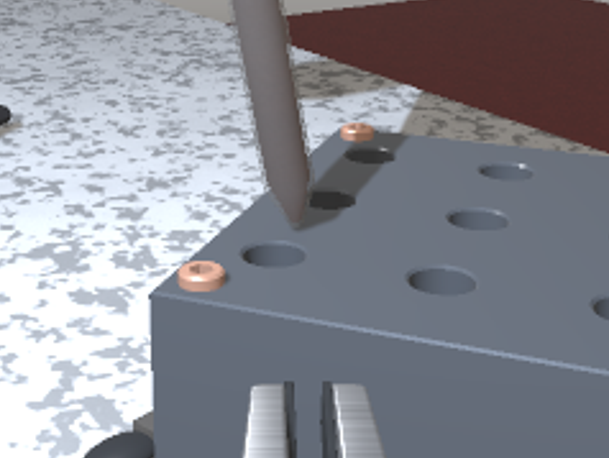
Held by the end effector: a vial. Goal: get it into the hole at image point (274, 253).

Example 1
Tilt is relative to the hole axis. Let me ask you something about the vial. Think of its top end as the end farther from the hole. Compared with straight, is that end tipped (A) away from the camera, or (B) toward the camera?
B
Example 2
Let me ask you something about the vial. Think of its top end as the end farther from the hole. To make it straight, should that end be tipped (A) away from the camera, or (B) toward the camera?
A
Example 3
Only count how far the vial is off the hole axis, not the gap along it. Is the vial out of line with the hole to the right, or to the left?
right
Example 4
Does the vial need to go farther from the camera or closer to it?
Closer to the camera, by 9.3 mm.
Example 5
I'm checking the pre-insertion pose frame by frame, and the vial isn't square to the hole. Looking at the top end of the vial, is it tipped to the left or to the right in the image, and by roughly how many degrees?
To the left, about 10°
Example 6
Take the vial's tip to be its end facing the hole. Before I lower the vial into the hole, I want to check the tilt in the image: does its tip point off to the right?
Yes
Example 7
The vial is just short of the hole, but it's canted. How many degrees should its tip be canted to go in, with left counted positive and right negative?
+10°
